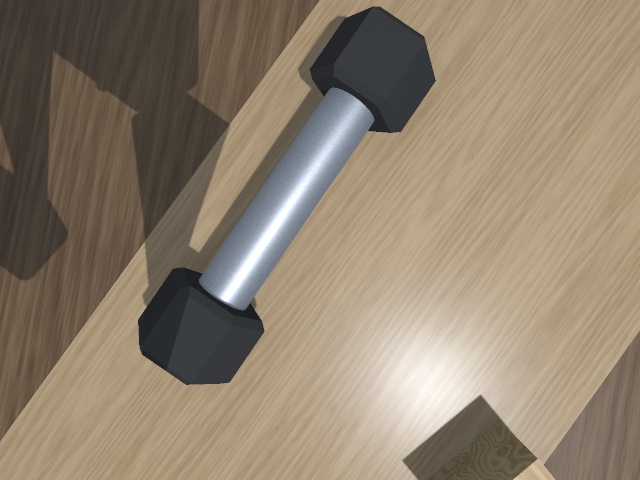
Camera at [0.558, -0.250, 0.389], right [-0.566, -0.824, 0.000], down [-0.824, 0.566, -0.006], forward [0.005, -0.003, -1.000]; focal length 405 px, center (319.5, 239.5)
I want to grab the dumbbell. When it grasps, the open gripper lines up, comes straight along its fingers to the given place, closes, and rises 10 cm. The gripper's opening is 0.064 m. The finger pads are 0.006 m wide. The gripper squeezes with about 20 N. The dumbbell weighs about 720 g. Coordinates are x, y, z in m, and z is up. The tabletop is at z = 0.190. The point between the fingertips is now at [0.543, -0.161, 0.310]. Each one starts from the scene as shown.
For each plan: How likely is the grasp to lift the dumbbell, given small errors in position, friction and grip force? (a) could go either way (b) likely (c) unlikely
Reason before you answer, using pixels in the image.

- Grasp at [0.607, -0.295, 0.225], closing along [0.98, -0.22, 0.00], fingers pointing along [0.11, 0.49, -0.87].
Open fingertips: [315, 6] and [374, 152]
Their height above the table: 0.035 m
Way in: clear.
The fingers overlap it by 0.010 m from their tips.
They meet a corner or a slope.
That's too steep for friction to hold.
Answer: c

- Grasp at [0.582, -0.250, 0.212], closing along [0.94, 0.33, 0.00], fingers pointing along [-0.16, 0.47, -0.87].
Open fingertips: [231, 153] and [349, 240]
Their height above the table: 0.022 m
Way in: clear.
The fingers overlap it by 0.014 m from their tips.
Width at the pads: 0.023 m
Once gripped, the pads press on it head-on.
Weight: about 720 g
Center of mass: [287, 200]
The pads can hold that.
Answer: b

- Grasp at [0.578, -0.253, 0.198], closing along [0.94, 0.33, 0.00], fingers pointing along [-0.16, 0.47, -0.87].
Open fingertips: [247, 164] and [357, 244]
Their height above the table: 0.008 m
Way in: clear.
The fingers overlap it by 0.030 m from their tips.
Width at the pads: 0.023 m
Once gripped, the pads press on it head-on.
Weight: about 720 g
Center of mass: [287, 200]
The pads can hold that.
Answer: b
